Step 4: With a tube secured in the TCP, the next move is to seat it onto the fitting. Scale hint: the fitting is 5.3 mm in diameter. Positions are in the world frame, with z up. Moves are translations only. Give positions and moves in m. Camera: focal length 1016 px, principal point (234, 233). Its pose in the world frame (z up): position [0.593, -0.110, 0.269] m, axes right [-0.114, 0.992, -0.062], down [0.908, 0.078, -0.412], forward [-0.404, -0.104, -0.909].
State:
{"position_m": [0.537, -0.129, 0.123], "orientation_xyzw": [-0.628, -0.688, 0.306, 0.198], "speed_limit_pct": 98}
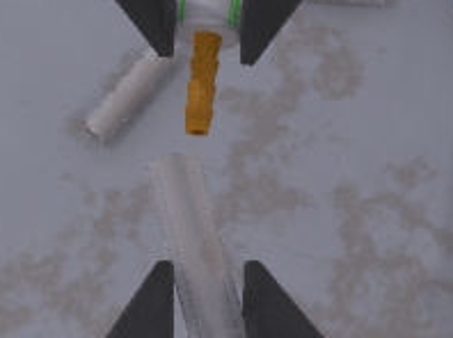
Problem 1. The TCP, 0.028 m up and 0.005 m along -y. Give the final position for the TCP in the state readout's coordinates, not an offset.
[0.537, -0.134, 0.151]
